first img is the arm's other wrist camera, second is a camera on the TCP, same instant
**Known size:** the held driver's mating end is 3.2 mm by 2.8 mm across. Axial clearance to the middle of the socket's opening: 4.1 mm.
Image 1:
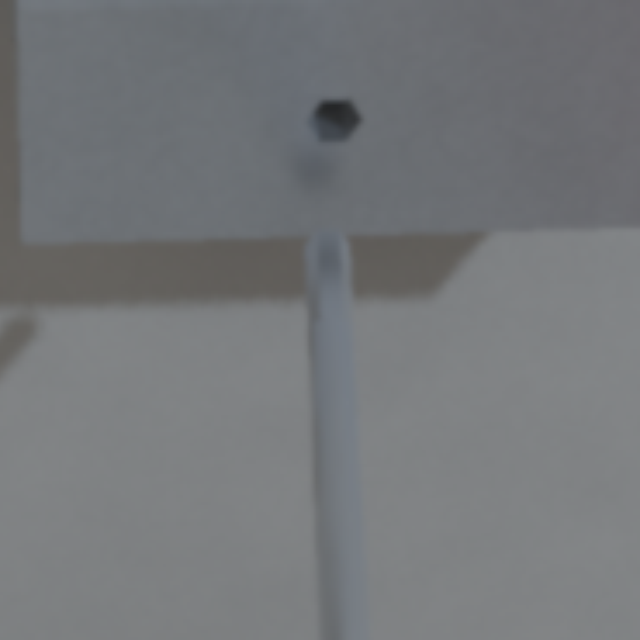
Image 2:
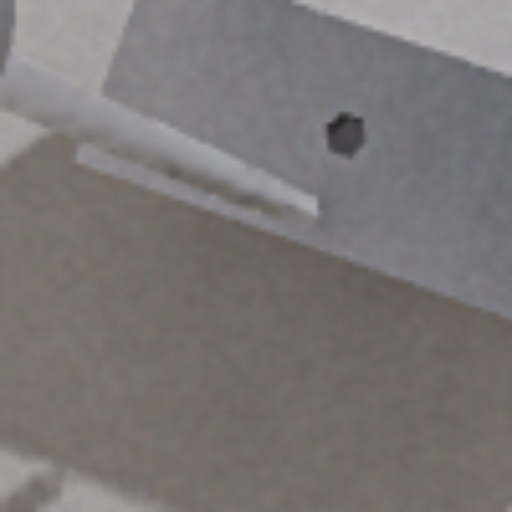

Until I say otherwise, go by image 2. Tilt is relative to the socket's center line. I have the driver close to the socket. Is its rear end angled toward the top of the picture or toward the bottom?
Top
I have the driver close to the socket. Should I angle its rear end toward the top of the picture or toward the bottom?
Bottom
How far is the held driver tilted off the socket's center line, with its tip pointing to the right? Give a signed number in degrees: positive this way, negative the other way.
3.6
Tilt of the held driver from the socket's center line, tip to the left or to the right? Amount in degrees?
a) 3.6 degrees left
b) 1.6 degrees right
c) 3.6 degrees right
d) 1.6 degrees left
c
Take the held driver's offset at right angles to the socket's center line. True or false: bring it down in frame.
False
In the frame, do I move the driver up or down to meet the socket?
up
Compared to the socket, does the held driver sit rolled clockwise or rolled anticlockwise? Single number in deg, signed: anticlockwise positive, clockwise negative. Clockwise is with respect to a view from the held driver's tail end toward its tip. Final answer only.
0.0
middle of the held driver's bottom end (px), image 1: [327, 244]
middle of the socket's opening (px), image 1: [334, 120]
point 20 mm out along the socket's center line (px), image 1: [364, 305]
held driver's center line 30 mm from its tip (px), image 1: [339, 536]
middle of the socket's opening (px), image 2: [345, 135]
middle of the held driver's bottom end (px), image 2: [302, 211]
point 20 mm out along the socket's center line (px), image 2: [299, 105]
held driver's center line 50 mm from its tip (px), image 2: [102, 123]
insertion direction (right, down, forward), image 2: [0.13, 0.25, 0.96]
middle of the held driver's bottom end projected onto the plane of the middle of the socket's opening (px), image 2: [312, 215]
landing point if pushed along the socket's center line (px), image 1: [321, 208]
